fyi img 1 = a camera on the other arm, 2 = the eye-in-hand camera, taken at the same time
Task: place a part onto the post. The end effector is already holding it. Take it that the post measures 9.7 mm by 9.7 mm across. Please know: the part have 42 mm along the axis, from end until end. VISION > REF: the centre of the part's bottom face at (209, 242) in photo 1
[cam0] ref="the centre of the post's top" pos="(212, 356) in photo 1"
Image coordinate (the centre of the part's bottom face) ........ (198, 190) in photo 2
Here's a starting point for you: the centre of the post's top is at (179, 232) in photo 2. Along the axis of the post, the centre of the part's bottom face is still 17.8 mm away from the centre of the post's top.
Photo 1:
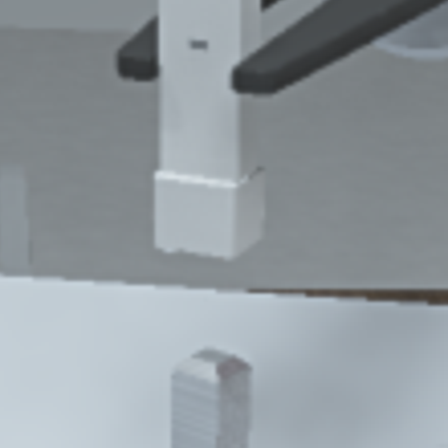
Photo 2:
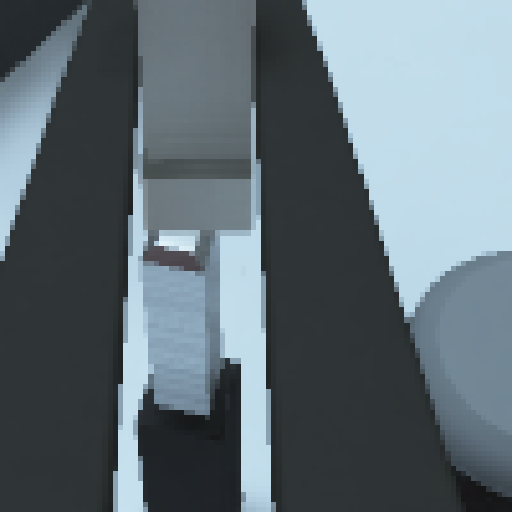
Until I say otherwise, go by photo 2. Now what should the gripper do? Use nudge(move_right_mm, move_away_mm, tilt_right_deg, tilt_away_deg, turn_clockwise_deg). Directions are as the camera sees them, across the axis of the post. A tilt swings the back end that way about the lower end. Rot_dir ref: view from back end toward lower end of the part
nudge(-3.1, 6.0, -1, 0, 13)
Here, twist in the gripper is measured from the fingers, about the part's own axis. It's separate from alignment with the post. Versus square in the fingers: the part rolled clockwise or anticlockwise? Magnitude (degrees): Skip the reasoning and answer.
0 degrees
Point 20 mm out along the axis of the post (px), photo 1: (214, 242)
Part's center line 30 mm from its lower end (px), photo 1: (209, 58)
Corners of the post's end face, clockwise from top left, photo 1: (188, 356), (209, 347), (235, 355), (215, 365)
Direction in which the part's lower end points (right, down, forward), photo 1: [-0.05, 0.88, 0.47]
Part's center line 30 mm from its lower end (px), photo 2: (196, 39)
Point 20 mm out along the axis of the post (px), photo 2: (174, 147)
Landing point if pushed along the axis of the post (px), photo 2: (201, 266)
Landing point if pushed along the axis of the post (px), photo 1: (207, 341)
